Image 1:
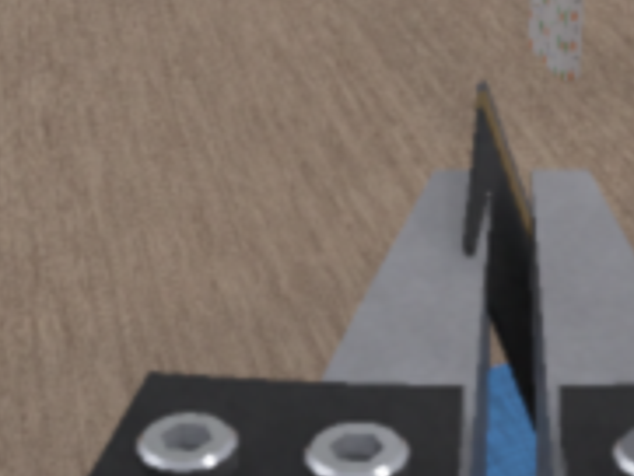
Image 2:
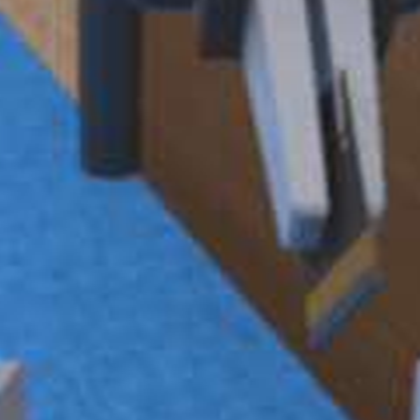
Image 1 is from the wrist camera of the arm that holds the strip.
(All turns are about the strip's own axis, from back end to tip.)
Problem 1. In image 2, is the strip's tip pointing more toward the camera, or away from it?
Toward
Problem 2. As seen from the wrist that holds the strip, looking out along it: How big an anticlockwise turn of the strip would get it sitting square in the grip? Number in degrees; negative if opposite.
-18
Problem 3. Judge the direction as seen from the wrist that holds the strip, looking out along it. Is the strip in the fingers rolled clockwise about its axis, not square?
No
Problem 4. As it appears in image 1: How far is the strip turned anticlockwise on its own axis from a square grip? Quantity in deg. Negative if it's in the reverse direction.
+18
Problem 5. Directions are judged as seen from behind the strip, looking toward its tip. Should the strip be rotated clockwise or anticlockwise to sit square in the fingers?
Clockwise
